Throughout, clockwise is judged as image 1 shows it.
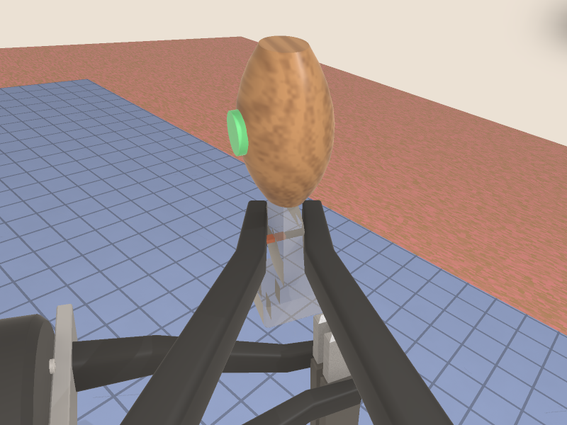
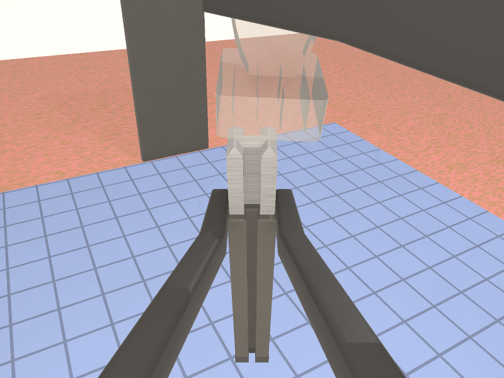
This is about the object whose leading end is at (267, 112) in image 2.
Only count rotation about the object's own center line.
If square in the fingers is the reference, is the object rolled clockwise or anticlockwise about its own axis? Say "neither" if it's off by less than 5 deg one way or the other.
Anticlockwise
